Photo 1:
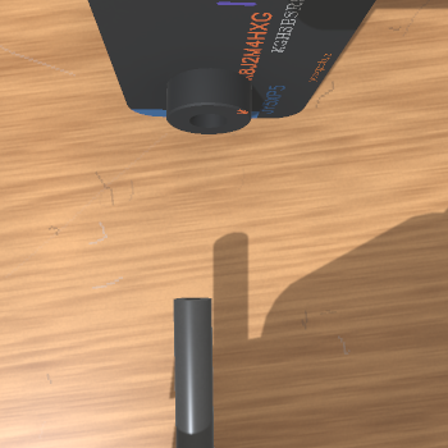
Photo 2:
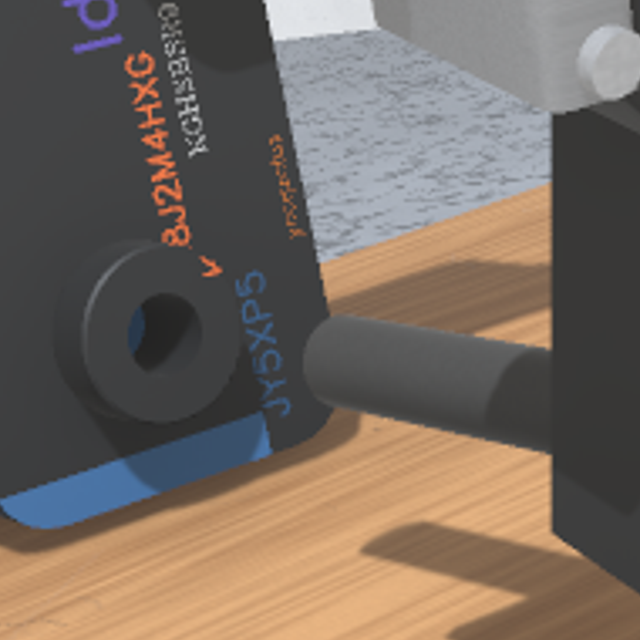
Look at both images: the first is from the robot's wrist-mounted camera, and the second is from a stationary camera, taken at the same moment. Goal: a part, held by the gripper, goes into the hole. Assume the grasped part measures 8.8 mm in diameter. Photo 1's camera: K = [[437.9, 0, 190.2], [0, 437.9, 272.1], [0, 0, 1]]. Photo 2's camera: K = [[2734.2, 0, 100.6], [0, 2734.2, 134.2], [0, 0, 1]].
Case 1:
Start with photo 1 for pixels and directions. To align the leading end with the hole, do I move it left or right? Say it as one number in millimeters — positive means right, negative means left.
3
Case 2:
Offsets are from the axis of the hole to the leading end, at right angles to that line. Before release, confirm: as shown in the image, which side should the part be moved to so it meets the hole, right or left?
Right
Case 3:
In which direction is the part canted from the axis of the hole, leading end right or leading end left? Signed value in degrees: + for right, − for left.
-2
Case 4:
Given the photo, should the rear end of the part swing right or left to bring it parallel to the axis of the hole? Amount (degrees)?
left, 2°
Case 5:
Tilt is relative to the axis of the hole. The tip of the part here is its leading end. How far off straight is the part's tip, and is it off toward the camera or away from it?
2°, toward the camera
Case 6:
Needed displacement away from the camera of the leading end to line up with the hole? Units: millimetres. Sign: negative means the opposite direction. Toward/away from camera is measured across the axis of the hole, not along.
2
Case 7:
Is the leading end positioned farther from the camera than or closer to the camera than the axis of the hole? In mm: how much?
closer, 2 mm
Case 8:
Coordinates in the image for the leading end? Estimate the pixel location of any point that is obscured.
(192, 299)
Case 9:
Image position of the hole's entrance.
(208, 121)
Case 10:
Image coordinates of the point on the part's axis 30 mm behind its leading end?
(194, 428)
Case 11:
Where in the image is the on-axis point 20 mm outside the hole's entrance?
(207, 206)
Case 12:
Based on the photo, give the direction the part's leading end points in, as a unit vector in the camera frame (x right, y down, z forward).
[-0.02, -1.00, -0.03]
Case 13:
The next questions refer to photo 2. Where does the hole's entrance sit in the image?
(165, 334)
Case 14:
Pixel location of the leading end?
(341, 360)
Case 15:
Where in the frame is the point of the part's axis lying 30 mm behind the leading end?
(541, 399)
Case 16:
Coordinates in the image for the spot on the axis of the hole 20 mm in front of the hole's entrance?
(257, 349)
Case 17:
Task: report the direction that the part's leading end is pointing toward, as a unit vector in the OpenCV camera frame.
[-0.49, -0.04, 0.87]
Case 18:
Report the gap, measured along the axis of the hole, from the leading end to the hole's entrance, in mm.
42 mm
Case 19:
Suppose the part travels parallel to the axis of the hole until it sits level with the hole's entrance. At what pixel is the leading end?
(138, 328)
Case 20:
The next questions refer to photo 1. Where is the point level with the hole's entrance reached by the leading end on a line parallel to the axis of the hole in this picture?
(195, 118)
